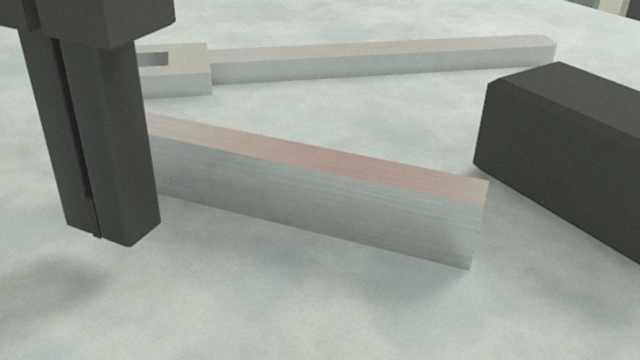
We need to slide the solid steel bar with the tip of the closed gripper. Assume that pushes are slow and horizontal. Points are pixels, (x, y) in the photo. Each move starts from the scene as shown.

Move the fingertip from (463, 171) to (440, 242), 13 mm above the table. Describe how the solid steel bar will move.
It slides, and turns clockwise by about 20° (seen from above).

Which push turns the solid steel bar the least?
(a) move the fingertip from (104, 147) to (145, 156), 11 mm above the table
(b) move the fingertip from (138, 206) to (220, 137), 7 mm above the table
(a)

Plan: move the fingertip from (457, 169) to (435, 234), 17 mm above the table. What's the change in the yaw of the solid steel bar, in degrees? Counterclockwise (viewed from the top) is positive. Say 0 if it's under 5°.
-21

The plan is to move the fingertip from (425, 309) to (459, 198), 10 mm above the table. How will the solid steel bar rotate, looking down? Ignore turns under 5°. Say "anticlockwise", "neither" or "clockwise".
anticlockwise

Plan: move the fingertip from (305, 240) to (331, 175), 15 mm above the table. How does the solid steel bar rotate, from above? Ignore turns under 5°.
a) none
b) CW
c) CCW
c

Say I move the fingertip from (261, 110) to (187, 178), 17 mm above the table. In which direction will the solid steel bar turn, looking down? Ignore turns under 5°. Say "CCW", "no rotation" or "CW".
CCW
